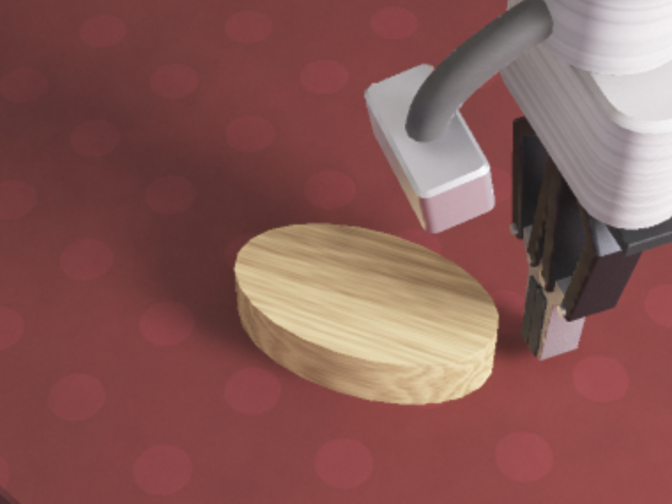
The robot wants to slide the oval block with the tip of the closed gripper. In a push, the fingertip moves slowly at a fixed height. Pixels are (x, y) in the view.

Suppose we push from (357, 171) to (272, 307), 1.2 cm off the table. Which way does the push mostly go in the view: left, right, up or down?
down

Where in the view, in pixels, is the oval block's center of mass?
(364, 312)

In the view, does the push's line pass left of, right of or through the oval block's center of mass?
Left of it

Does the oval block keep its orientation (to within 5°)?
No
